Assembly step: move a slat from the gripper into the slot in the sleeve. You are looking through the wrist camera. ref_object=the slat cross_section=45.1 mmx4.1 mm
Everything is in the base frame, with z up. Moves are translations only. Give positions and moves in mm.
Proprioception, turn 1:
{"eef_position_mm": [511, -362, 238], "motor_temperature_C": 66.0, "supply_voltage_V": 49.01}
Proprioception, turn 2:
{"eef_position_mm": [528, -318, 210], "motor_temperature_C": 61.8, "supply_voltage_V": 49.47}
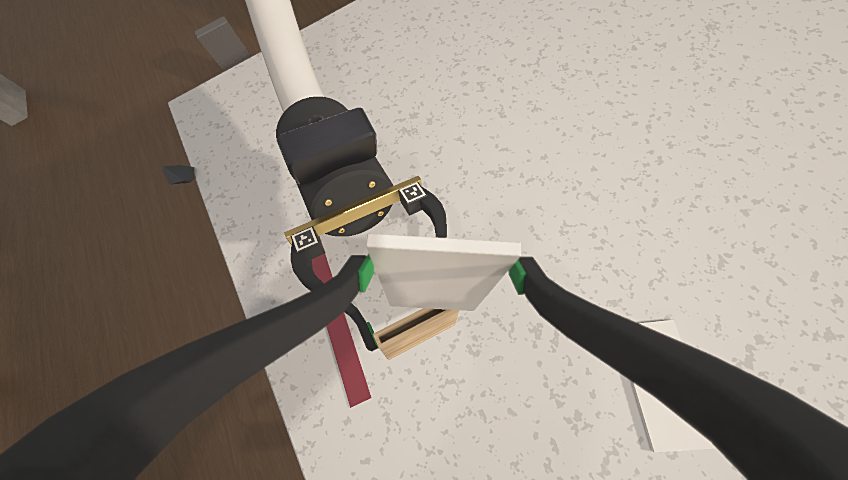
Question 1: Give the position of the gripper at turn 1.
[511, -362, 238]

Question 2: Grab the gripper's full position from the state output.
[528, -318, 210]
